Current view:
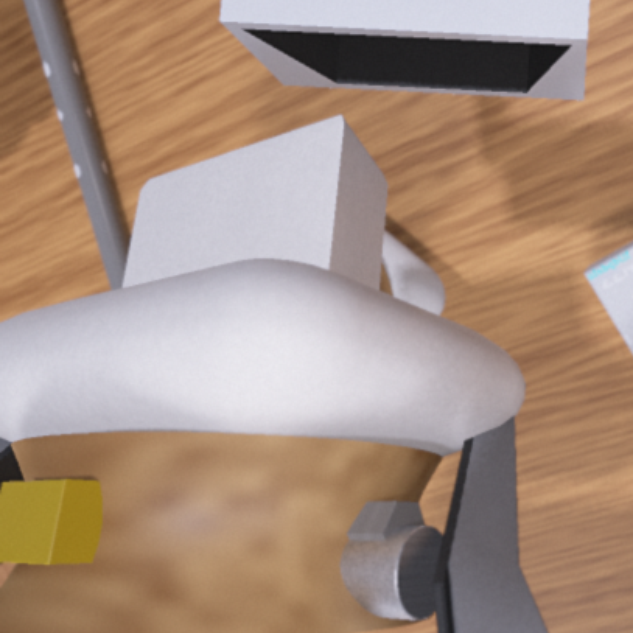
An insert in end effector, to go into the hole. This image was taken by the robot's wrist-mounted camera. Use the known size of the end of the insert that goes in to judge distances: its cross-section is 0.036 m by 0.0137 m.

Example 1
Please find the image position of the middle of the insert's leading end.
(279, 172)
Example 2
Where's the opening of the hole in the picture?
(419, 64)
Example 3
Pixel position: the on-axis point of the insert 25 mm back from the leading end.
(255, 359)
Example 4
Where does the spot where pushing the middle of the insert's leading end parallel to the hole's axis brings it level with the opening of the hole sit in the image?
(288, 75)
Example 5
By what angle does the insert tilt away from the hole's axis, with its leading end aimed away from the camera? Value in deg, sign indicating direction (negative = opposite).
+13
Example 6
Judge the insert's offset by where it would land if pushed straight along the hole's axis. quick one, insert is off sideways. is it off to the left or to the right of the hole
to the left
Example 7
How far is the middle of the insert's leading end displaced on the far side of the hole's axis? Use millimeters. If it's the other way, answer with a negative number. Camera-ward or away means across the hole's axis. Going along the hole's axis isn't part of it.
+11
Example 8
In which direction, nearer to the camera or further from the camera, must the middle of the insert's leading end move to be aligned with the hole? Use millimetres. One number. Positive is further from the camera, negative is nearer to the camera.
-11
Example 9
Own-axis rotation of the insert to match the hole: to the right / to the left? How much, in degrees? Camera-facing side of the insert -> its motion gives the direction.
28° right
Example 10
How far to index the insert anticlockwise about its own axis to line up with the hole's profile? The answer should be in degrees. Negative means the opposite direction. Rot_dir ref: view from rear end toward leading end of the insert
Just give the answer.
-28
